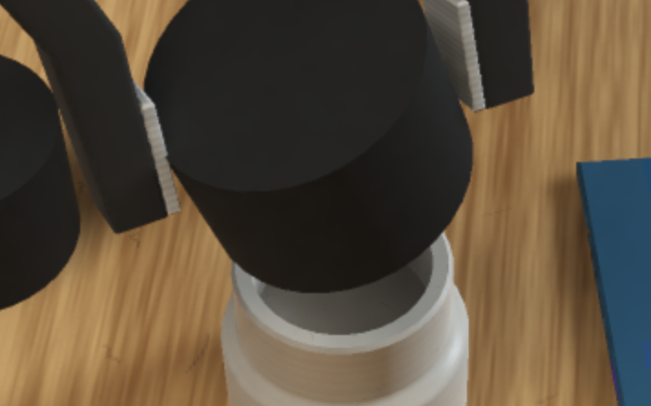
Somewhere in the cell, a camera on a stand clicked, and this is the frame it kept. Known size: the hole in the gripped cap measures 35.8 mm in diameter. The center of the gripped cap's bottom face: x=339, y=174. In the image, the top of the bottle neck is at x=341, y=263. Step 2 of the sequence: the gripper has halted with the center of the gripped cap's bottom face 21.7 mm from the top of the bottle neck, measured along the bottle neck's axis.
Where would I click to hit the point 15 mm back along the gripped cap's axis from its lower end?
x=308, y=115

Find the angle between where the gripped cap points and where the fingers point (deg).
29

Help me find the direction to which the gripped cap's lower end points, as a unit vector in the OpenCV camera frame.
[0.31, 0.46, 0.83]

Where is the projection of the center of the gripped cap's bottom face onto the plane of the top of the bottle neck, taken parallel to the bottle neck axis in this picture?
x=343, y=271

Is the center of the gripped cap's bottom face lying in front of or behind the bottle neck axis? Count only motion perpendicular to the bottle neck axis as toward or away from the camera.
In front

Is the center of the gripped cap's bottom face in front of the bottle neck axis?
Yes

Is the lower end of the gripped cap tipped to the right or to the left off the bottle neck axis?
Right

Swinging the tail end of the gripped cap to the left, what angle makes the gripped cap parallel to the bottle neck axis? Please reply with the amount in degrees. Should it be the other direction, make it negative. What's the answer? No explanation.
-15

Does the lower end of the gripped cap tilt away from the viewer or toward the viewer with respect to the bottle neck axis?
Away
